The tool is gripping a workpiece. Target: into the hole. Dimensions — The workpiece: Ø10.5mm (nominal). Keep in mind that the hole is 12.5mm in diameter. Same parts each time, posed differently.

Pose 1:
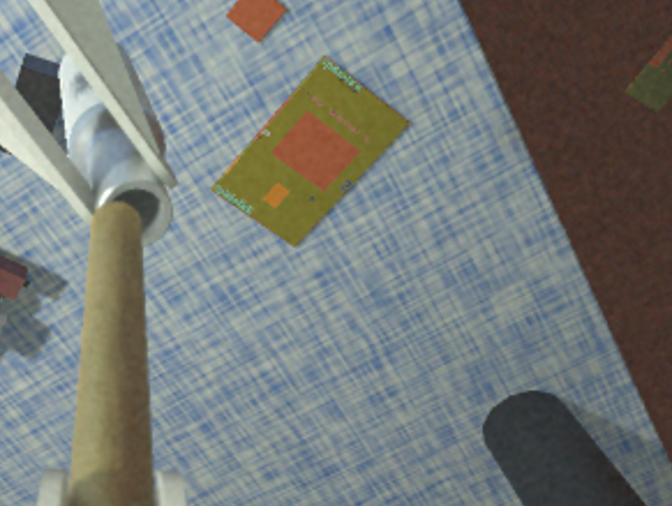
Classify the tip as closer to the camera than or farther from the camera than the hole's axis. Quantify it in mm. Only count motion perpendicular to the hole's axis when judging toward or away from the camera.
2.8 mm closer
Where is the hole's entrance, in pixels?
[135, 215]
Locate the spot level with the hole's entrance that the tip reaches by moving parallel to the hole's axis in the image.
[112, 209]

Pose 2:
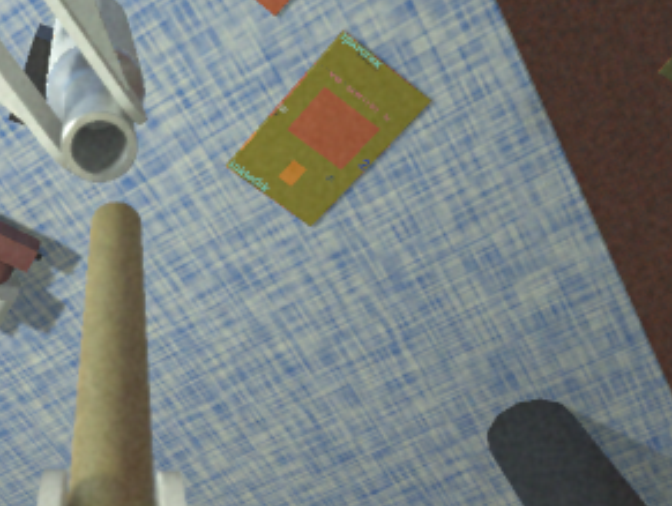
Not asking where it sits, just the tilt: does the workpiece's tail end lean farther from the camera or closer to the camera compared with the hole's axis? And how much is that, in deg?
0°
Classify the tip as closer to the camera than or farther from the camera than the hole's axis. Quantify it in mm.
12.5 mm farther
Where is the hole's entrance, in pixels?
[99, 147]
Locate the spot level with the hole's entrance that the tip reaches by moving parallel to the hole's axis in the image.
[113, 199]

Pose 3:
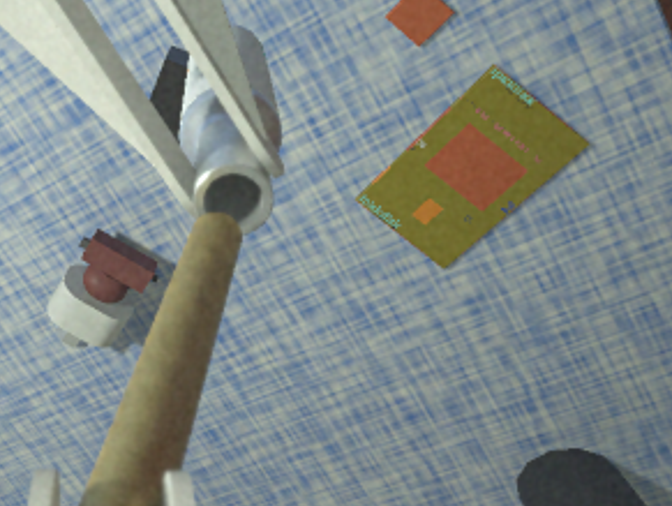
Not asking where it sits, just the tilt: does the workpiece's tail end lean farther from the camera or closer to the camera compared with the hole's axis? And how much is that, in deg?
1° closer
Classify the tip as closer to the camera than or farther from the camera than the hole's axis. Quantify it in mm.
5.3 mm farther
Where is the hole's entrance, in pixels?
[233, 201]
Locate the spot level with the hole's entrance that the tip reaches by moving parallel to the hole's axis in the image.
[216, 224]

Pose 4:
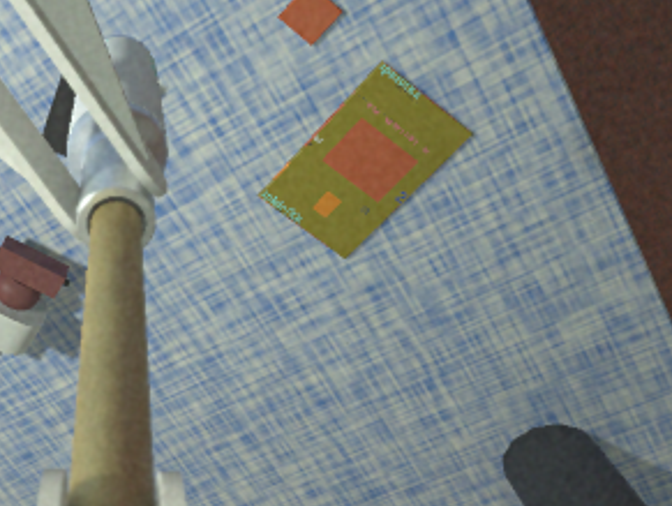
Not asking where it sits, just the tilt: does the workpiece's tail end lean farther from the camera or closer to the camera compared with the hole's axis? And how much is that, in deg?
0°
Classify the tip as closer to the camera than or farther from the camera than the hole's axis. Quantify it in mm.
0.0 mm
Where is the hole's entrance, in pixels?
[116, 223]
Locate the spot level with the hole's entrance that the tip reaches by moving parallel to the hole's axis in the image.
[116, 223]

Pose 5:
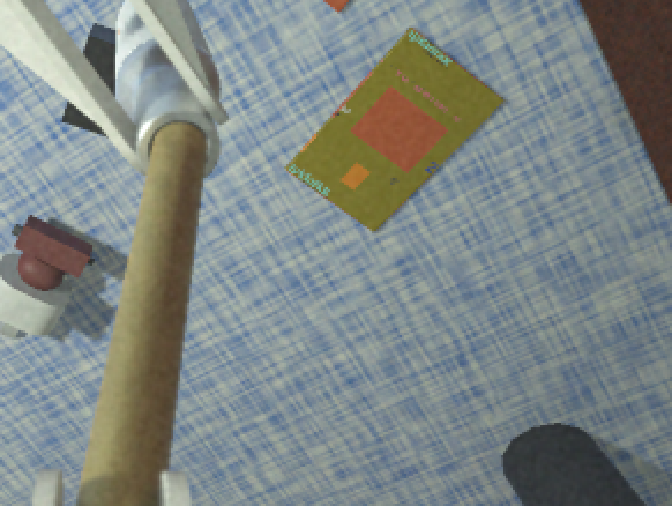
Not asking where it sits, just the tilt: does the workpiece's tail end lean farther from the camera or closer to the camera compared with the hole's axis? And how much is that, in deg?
12° farther
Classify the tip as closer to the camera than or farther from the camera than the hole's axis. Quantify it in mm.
1.7 mm closer
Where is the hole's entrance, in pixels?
[178, 149]
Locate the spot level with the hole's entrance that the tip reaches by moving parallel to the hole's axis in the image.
[179, 141]

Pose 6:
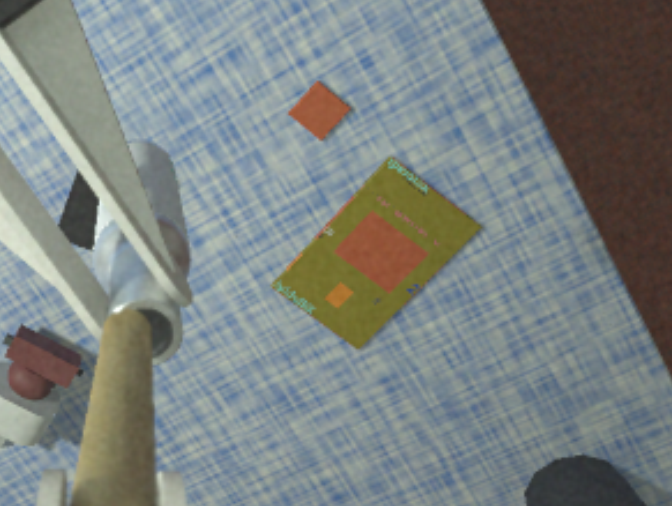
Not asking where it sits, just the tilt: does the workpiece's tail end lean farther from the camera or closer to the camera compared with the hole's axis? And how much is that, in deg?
12° closer
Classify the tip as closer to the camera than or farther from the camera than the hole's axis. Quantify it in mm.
1.0 mm closer
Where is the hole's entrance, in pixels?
[144, 334]
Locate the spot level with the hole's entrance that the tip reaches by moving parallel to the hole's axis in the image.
[127, 329]
